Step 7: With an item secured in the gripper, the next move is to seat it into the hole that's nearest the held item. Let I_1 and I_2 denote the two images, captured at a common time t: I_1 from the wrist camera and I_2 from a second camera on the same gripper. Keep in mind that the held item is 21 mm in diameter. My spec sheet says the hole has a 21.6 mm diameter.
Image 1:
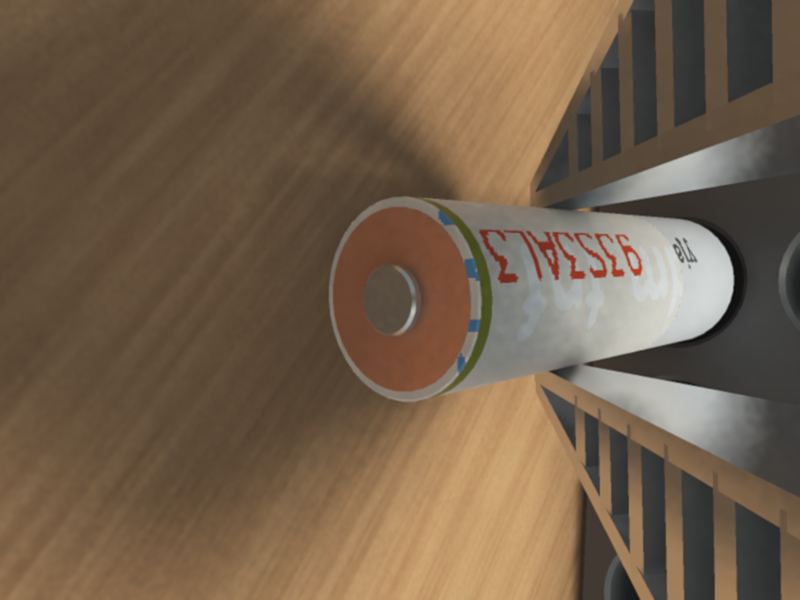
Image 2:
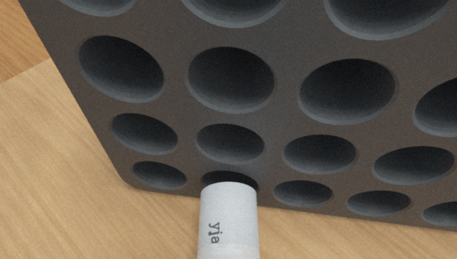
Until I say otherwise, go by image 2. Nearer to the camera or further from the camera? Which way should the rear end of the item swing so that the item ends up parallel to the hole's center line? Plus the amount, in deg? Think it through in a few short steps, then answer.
If it were straight, the item would be seen about 66° from end-on
It's seen about 65° from end-on
Its rear end leans 66 - 65 = 1° nearer to the camera, so its tip points further from the camera
So: 1° further
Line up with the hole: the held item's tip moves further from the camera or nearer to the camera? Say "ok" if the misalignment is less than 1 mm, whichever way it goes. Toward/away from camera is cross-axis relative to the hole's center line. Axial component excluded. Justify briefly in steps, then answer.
Image 2: tip at [228, 193], hole at [229, 185]
Image 1: tip at [670, 280], hole at [678, 282]
Let g be the gap along the axis, d the offset away from image 2's camera, and s the offset to the right in image 2
s ≈ 0.1 mm
In image 2 it looks 3.2 mm out along the axis: 0.9 g + 0.44 d = 3.2
In image 1 it looks 1.2 mm out along the axis: 0.39 g + 0.9 d - 0.19 s = 1.2
Solving: g = 3.7 mm, d = -0.2 mm
So: ok
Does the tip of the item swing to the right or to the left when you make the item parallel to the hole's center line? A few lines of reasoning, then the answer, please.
Tip at [228, 193]
20 mm back along its center line: [228, 247]
If it were straight, that would be at [220, 247]
The difference has a component of 8.1 px to the right
At about 2.92 px/mm, that's 8.1 / 2.92 = 2.8 mm
Its rear end leans asin(2.8 / 20) = 8° that way, so its tip points to the left
So: Right
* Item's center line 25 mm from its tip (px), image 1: [602, 285]
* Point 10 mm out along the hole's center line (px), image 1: [653, 275]
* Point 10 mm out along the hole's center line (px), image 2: [225, 210]
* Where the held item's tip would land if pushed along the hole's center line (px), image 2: [229, 185]
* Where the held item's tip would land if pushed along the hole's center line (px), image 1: [679, 282]
